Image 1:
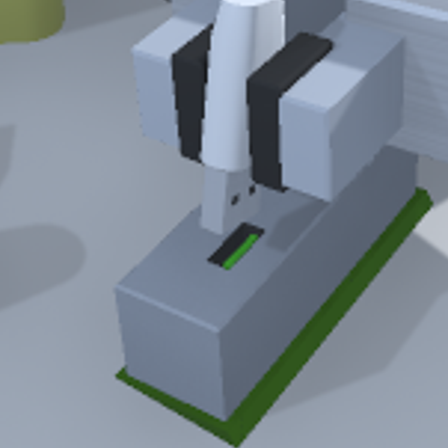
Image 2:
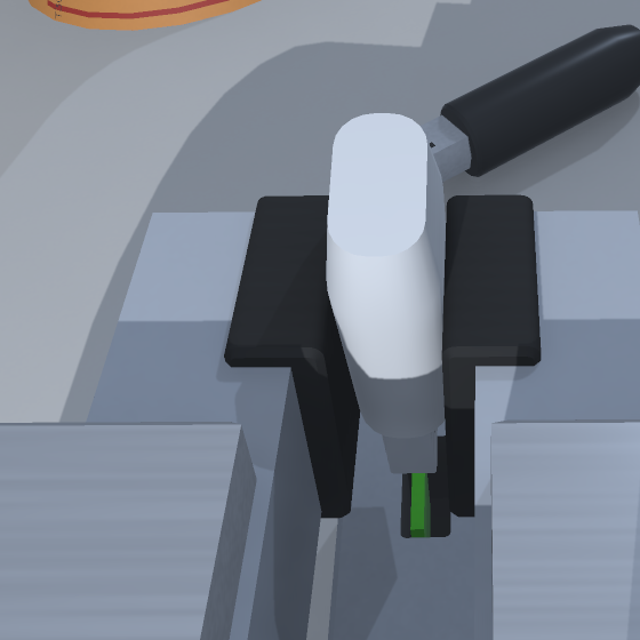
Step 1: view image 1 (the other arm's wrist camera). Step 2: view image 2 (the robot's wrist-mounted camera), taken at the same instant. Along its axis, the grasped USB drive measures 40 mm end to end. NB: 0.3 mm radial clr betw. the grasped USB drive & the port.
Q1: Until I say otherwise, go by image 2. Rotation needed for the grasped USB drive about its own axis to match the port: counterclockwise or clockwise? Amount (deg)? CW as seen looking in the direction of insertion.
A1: counterclockwise, 1°

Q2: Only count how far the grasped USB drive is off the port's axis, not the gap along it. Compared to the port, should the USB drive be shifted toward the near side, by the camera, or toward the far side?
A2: Toward the near side, 3 mm.

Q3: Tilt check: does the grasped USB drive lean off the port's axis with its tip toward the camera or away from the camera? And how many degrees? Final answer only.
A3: away, 15°

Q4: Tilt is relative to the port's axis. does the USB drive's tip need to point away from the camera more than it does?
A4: no

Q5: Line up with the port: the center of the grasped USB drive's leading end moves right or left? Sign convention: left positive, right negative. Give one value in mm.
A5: 0

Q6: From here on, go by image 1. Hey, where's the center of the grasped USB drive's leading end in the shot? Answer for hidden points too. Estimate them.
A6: (229, 220)

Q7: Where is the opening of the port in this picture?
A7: (236, 245)

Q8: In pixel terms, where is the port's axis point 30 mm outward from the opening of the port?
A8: (228, 106)

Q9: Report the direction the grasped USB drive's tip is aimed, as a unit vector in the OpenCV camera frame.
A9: [-0.06, 0.90, 0.43]

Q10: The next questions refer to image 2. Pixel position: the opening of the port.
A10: (426, 484)

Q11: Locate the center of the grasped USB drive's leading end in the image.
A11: (415, 416)

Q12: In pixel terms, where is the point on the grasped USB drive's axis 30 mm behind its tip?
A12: (390, 260)

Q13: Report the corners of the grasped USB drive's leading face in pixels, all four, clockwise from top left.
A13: (394, 362), (438, 362), (436, 474), (390, 474)

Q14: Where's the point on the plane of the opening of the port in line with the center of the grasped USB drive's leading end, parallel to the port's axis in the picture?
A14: (419, 463)

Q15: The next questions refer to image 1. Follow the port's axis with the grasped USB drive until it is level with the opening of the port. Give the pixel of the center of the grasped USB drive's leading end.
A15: (232, 255)

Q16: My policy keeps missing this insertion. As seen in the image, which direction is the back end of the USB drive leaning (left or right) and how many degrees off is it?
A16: Right, 8 degrees
